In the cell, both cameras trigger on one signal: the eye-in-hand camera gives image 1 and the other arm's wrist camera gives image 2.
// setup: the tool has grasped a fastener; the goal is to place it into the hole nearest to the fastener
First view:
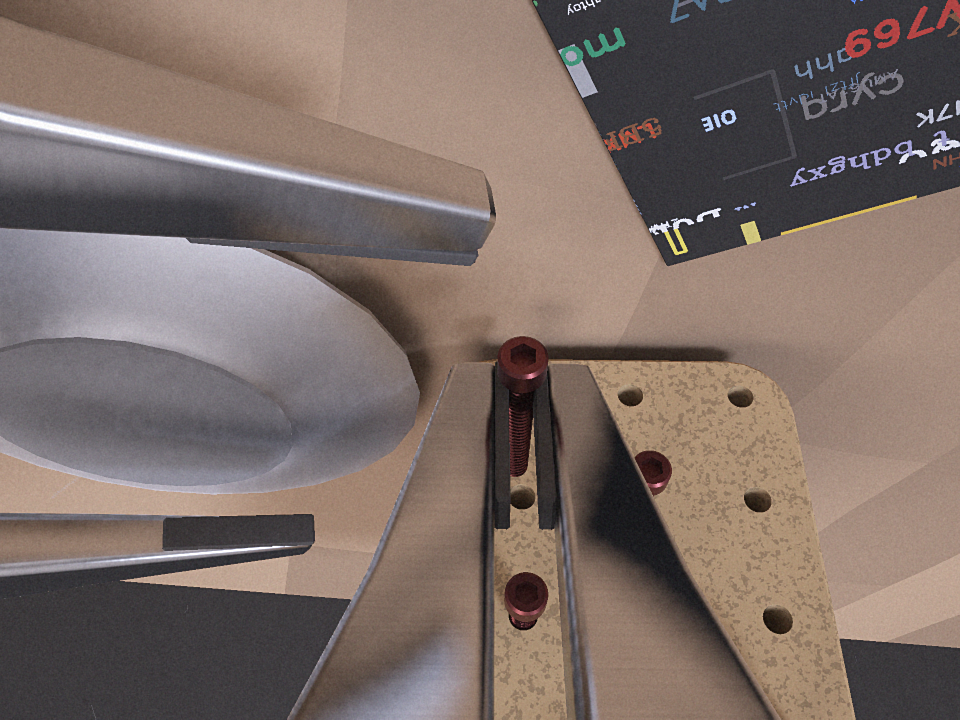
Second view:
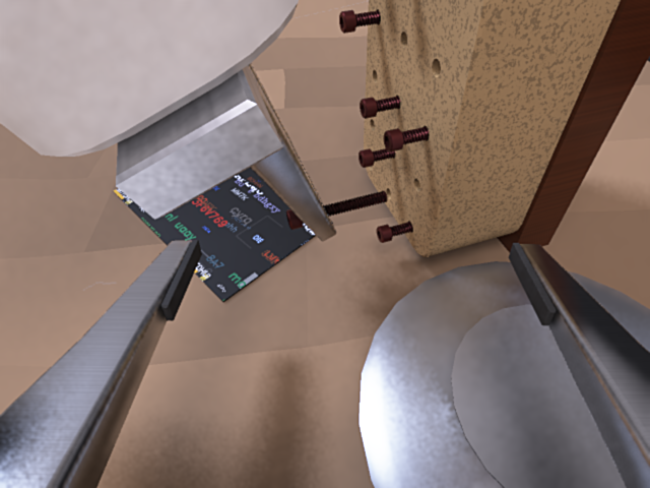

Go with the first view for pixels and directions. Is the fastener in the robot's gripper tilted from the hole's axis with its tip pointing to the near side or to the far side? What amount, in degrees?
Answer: 0 degrees

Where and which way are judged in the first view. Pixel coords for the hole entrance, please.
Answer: [521, 496]

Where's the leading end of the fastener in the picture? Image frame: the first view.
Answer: [515, 466]

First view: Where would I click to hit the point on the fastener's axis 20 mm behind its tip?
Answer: [519, 403]

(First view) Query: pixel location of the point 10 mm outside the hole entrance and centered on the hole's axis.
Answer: [524, 472]

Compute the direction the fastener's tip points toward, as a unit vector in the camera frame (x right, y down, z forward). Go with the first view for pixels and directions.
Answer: [0.00, 0.52, 0.85]

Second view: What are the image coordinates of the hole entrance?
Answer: [417, 185]

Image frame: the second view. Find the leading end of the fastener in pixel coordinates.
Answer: [385, 196]

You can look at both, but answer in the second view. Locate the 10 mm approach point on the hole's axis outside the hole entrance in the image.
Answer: [389, 191]

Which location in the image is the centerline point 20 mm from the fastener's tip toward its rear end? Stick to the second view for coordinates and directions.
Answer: [325, 211]

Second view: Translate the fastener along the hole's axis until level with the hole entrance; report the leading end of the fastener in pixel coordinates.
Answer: [419, 188]

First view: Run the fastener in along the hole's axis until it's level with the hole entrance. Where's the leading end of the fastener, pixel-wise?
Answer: [512, 496]

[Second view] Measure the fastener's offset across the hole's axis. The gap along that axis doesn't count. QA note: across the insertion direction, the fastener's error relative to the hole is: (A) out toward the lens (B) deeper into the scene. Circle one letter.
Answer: A
